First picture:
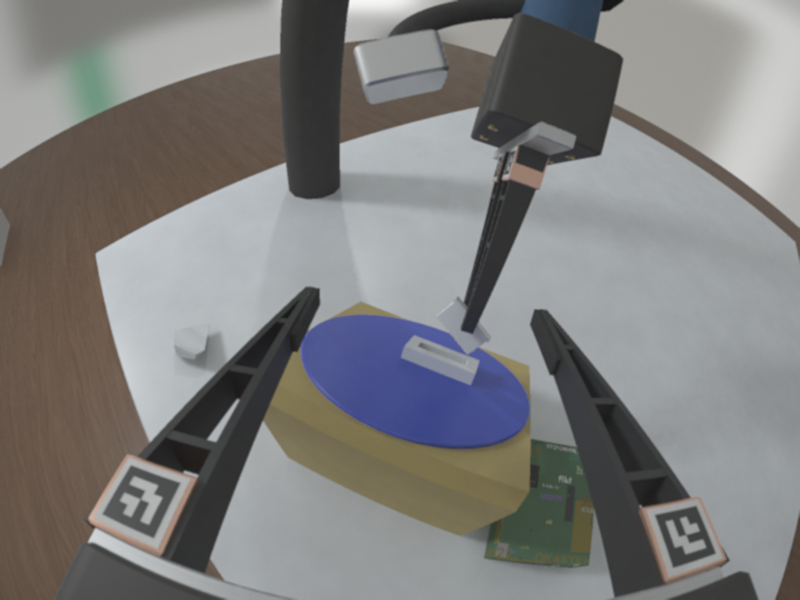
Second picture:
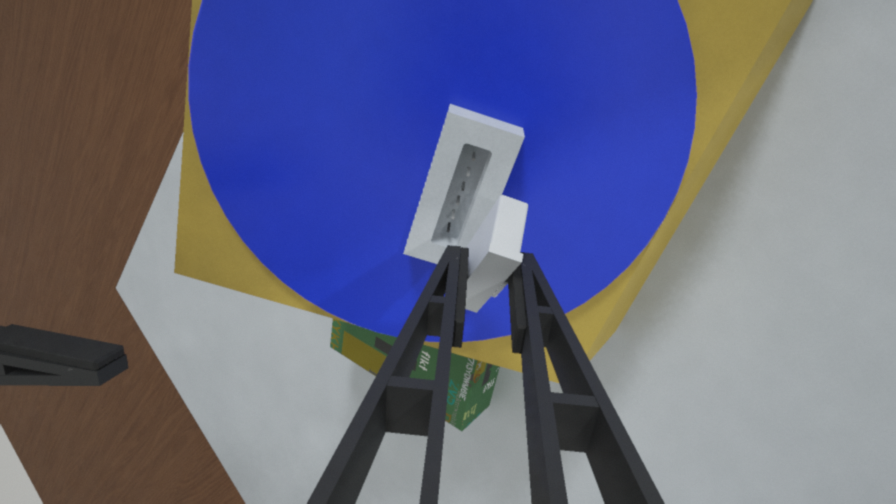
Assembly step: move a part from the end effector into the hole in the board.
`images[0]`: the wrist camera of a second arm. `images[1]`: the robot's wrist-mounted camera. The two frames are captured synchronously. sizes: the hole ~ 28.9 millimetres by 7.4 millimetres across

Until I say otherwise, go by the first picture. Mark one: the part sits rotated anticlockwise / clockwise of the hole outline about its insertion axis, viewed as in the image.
clockwise
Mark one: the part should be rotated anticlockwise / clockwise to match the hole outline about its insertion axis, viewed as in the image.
anticlockwise
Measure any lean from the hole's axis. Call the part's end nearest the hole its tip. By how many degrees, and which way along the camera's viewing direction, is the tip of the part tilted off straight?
2° away from the camera
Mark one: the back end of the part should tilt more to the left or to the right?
left
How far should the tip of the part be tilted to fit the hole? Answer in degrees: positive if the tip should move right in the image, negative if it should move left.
+31°
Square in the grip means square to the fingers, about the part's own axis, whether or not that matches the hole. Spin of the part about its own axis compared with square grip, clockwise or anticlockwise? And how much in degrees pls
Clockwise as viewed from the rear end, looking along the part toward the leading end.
14 degrees clockwise
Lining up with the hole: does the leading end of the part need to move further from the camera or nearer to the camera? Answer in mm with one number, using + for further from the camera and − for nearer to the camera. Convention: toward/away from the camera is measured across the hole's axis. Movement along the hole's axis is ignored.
-9
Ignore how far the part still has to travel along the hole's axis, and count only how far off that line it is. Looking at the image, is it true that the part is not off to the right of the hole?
No
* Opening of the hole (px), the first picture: (443, 353)
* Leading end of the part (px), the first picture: (453, 334)
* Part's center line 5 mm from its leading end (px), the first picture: (459, 329)
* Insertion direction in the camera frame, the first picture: [-0.27, 0.91, 0.30]
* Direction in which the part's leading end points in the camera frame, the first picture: [-0.70, 0.61, 0.38]
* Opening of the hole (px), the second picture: (460, 199)
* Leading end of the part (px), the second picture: (493, 229)
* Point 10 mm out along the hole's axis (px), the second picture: (458, 216)
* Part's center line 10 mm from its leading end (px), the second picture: (486, 264)
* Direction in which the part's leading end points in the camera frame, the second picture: [0.21, -0.84, 0.50]
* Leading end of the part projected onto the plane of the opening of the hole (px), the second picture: (493, 212)
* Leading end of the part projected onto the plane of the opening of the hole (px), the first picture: (447, 348)
